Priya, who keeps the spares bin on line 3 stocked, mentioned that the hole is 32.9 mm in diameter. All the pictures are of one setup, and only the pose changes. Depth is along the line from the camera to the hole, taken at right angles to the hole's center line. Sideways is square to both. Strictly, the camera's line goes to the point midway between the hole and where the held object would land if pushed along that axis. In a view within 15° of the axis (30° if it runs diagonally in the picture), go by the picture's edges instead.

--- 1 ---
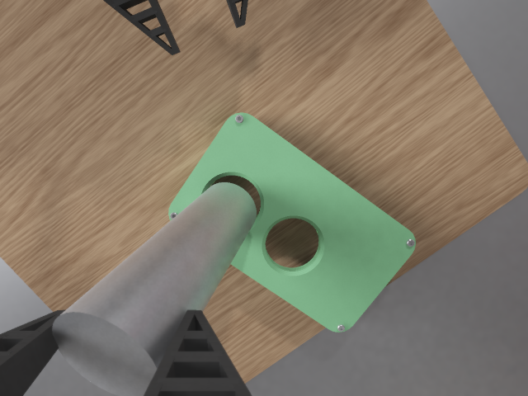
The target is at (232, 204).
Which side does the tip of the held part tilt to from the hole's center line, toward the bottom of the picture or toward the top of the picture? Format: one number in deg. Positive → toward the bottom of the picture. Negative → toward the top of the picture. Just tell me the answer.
-15
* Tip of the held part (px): (228, 209)
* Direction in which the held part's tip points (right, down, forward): [0.25, -0.40, 0.88]

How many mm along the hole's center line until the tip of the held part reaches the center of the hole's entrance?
Can't tell exactly from nearly end-on: probably 0 to 16 mm. A side view would settle it.

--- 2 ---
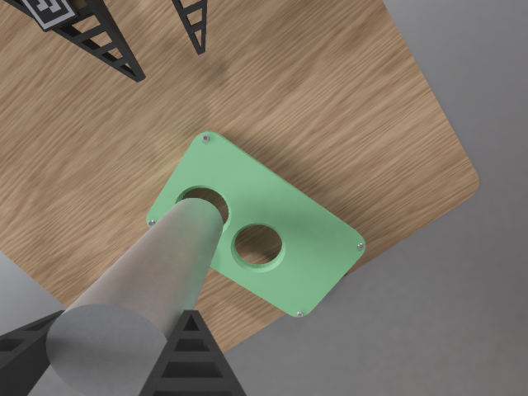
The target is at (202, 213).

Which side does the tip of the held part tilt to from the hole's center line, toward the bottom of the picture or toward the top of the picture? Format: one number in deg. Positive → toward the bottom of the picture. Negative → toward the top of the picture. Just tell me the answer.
0
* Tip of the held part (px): (195, 224)
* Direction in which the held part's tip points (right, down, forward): [0.00, -0.29, 0.96]
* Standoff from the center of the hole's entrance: 19.1 mm

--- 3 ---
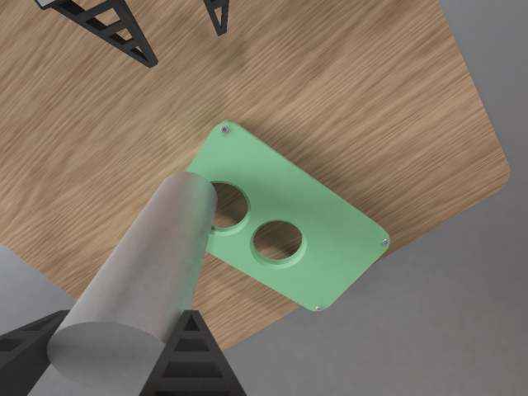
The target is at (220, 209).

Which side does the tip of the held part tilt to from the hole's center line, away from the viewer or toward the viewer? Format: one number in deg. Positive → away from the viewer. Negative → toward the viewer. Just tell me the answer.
-6
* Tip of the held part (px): (188, 198)
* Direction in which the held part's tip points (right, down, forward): [-0.03, -0.48, 0.88]
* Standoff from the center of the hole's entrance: 10.7 mm

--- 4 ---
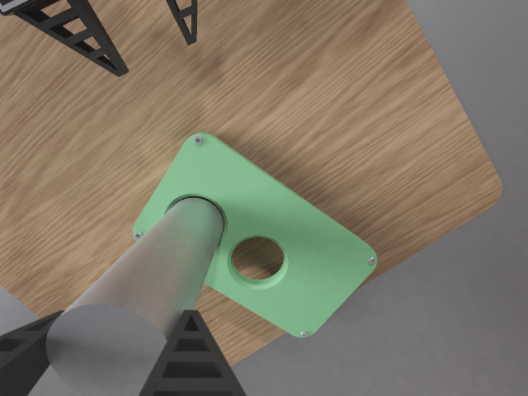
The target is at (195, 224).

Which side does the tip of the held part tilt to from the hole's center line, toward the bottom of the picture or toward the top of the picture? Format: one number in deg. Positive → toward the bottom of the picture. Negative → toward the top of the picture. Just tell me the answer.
0
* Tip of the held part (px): (195, 224)
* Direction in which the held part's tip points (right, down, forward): [0.00, -0.29, 0.96]
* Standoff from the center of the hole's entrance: 0.1 mm

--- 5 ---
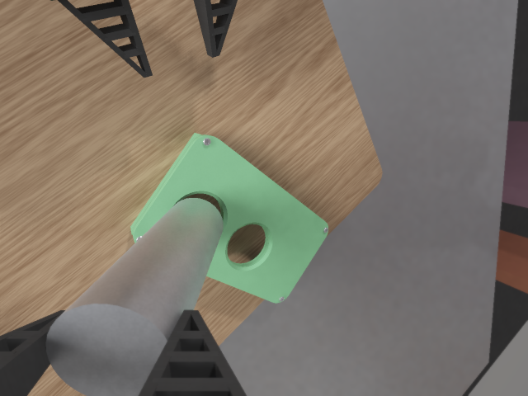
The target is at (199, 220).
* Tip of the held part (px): (195, 224)
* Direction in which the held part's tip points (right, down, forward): [0.00, -0.29, 0.96]
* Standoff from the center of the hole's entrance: 9.0 mm

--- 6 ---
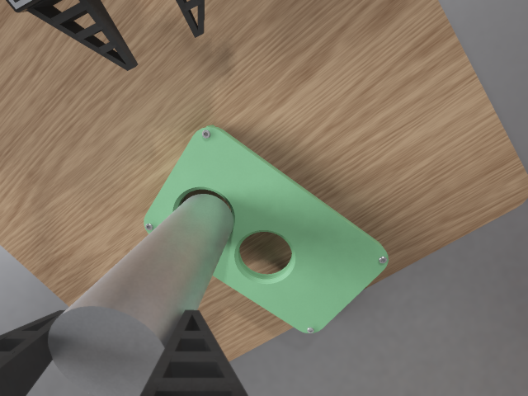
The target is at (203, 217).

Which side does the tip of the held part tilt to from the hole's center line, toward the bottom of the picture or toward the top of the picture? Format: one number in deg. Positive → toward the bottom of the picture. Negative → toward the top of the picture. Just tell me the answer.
0
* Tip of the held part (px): (205, 220)
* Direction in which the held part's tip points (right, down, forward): [0.08, -0.32, 0.95]
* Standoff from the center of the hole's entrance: 2.8 mm

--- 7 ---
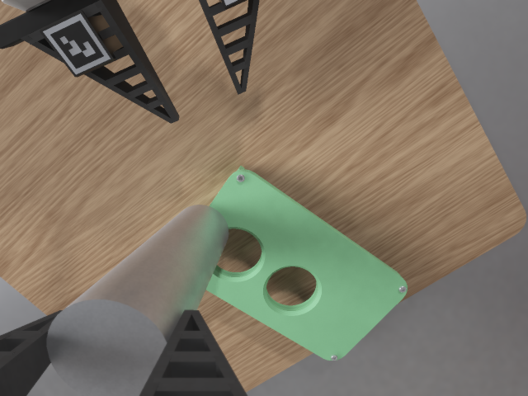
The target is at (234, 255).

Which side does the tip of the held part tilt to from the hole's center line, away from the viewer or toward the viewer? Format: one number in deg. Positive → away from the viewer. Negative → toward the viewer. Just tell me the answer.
2
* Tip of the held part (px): (201, 231)
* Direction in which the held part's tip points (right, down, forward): [0.04, -0.23, 0.97]
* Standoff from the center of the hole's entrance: 1.2 mm

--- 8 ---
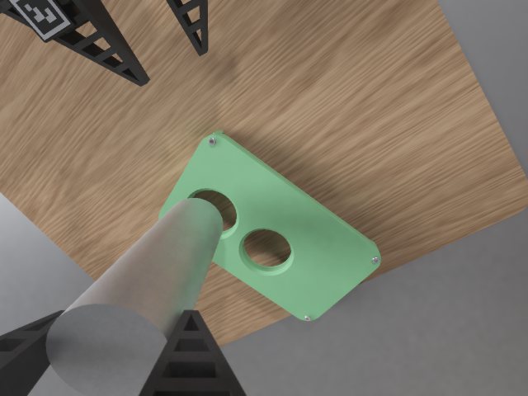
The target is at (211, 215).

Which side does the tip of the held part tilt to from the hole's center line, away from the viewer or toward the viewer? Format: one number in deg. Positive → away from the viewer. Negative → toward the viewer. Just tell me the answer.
10
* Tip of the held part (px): (195, 224)
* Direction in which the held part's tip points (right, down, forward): [0.00, -0.29, 0.96]
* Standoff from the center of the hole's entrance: 18.8 mm
